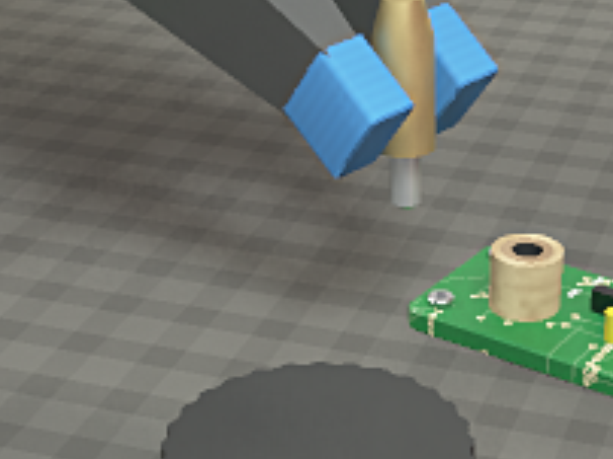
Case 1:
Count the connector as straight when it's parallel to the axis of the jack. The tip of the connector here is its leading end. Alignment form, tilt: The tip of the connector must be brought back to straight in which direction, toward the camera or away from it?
The tip must be brought back 4° away from the camera.
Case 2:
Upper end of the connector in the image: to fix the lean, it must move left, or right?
right
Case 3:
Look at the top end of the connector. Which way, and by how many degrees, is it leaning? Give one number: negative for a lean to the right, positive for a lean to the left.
+2°
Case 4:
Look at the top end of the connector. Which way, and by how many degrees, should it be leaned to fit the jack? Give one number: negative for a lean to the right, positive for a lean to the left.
-2°
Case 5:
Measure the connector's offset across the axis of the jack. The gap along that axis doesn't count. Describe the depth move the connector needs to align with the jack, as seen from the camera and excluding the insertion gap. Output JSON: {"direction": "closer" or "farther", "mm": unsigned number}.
{"direction": "farther", "mm": 11}
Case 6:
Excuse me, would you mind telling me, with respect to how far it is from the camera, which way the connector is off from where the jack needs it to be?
Too near the camera
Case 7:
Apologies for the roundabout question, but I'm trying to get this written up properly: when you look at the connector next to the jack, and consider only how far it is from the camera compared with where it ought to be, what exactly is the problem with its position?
It's too close to the camera
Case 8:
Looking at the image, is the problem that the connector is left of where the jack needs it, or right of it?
It's left of it.
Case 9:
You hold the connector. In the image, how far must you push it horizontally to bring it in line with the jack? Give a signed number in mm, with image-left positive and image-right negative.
-23 mm
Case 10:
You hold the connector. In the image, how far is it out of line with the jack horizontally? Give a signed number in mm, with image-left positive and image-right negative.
+23 mm
